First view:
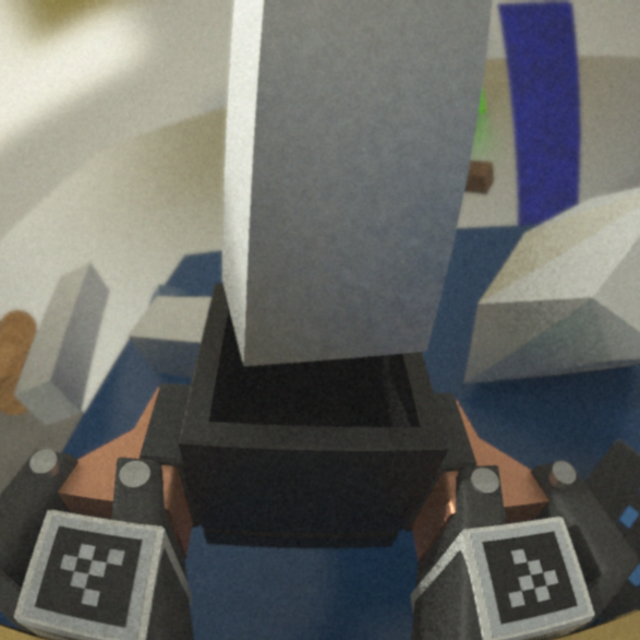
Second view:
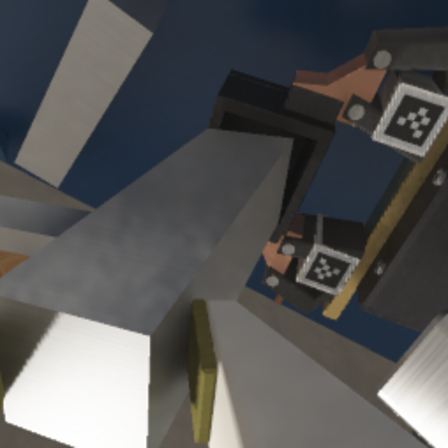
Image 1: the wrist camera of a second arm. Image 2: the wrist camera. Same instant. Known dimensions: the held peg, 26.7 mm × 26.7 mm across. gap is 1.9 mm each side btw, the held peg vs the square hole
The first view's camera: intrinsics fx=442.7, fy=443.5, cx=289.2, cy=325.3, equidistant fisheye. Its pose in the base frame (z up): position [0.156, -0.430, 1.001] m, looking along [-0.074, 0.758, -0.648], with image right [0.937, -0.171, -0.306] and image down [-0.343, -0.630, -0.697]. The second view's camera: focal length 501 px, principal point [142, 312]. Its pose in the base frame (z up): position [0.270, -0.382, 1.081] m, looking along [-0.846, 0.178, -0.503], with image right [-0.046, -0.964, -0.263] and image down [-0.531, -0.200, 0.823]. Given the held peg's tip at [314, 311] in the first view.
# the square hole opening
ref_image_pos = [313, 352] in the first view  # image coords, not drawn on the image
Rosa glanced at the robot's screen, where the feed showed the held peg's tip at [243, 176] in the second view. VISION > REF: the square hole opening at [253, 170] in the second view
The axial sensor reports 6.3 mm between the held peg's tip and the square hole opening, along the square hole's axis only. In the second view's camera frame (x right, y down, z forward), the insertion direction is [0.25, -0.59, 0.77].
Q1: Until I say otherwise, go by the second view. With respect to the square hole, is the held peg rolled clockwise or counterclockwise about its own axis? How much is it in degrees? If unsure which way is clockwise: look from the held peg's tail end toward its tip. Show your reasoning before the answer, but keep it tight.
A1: Across its tip, its midline runs from [204, 170] to [285, 182]
Matched to the square hole, that would run from [206, 160] to [282, 191]
So it's rolled about 13° counterclockwise
Answer: Counterclockwise, 13°

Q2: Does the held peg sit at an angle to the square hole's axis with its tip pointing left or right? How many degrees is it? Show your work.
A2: Tip at [243, 176]
50 mm back along its center line: [194, 234]
If it were straight, that would be at [224, 252]
The difference has a component of 33.5 px left
At about 4.09 px/mm, that's 33.5 / 4.09 = 8.2 mm
Its tail end leans asin(8.2 / 50) = 9° that way, so its tip points right
Answer: Right, 9°

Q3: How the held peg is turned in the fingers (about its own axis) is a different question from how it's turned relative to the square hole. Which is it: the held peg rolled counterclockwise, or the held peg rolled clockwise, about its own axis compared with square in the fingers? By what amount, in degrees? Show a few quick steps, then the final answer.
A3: Across its tip, its midline runs from [204, 170] to [285, 182]
Square in the fingers, that would run from [204, 170] to [285, 181]
So it's rolled about 1° clockwise
Answer: Clockwise, 1°
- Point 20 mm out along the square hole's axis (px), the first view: [325, 245]
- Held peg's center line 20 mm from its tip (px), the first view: [328, 187]
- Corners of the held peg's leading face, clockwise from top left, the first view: [222, 278], [360, 275], [426, 351], [243, 365]
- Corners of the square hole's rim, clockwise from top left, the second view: [225, 110], [318, 140], [279, 224], [197, 196]
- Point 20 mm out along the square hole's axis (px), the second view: [248, 195]
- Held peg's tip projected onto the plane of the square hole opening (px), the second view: [245, 168]
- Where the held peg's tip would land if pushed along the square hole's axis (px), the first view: [311, 340]
